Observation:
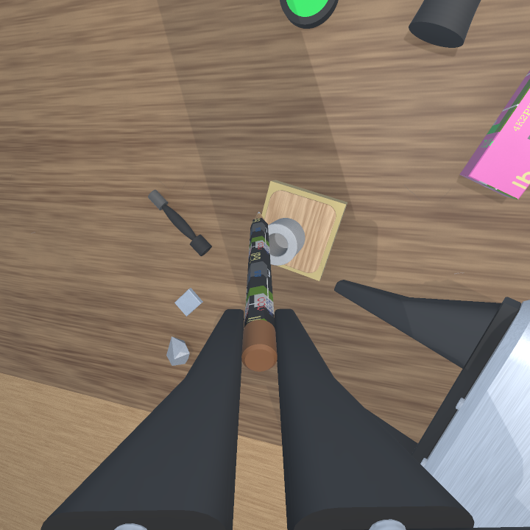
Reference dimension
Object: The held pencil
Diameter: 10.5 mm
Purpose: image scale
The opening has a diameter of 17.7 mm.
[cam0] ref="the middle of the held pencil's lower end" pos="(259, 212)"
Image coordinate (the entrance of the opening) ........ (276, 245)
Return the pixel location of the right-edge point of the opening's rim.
(287, 246)
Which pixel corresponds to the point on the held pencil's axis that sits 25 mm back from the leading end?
(259, 225)
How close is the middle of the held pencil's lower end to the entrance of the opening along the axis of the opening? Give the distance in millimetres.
24.4 mm
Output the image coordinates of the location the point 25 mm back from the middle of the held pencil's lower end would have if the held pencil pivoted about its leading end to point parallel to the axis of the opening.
(245, 218)
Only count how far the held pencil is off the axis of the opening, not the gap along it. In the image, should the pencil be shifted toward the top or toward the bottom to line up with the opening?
Toward the bottom
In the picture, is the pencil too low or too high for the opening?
It's too high in the picture.
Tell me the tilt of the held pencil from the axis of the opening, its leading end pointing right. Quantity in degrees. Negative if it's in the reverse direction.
-19
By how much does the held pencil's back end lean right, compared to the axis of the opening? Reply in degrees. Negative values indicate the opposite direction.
19
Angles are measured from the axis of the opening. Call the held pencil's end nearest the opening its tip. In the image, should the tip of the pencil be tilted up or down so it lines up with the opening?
down
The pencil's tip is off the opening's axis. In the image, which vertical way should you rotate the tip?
Down
